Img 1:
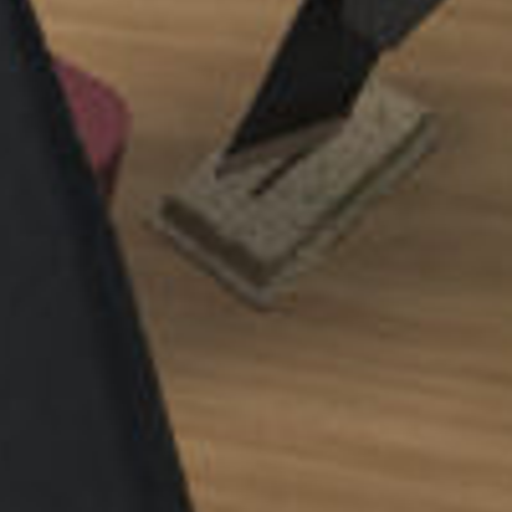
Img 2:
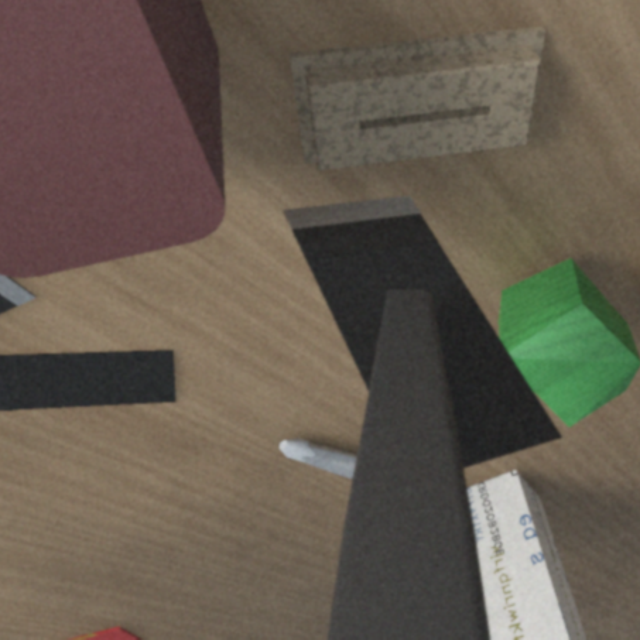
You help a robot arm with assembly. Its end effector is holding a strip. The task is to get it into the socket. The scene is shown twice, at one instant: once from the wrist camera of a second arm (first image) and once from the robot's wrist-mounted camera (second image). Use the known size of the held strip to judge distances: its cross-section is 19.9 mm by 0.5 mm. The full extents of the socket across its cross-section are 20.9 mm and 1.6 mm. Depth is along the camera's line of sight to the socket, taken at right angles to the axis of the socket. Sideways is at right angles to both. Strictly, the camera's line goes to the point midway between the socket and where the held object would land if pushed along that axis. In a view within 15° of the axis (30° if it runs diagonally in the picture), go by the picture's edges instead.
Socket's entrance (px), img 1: (302, 151)
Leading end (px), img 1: (275, 157)
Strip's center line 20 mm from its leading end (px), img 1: (342, 29)
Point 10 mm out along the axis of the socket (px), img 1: (320, 101)
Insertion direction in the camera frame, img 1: [-0.02, 0.58, 0.82]
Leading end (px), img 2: (348, 203)
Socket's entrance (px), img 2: (426, 118)
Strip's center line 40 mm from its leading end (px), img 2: (476, 432)
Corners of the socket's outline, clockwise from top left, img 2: (359, 122), (491, 106), (490, 115), (360, 130)
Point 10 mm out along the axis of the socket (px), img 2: (439, 159)
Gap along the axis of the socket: 14 mm
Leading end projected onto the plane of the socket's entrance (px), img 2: (336, 143)
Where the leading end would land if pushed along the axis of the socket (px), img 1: (251, 227)
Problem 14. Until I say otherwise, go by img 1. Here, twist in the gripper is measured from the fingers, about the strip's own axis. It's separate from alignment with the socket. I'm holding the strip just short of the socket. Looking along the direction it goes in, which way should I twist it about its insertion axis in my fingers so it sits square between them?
Counterclockwise
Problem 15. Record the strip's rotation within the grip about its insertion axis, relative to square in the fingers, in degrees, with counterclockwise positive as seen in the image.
-14°
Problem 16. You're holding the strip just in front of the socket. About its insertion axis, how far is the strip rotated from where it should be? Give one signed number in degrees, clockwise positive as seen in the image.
+14°
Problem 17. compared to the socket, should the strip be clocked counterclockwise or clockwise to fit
counterclockwise
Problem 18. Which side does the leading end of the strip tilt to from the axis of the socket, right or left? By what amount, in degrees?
Left, 7 deg
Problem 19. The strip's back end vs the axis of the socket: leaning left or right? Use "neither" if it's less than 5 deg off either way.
Right
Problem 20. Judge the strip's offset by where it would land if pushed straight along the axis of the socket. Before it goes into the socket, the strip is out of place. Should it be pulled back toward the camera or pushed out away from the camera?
Pushed out
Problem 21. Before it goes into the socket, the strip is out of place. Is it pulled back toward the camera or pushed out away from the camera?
Pulled back
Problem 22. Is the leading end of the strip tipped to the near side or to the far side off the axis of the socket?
Near side
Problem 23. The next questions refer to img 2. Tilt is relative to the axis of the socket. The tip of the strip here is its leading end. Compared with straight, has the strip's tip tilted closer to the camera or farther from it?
Closer to the camera.
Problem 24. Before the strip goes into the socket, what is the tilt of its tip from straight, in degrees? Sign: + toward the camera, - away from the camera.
+5°
